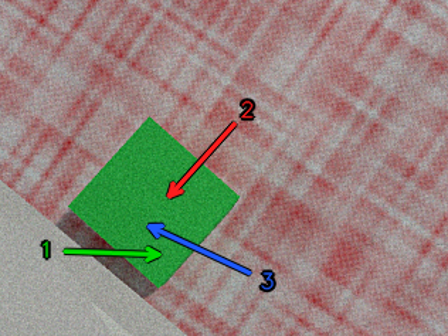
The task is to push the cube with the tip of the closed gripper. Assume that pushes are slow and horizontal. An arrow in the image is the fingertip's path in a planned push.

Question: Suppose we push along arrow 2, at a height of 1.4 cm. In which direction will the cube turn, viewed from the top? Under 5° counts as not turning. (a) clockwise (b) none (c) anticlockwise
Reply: b
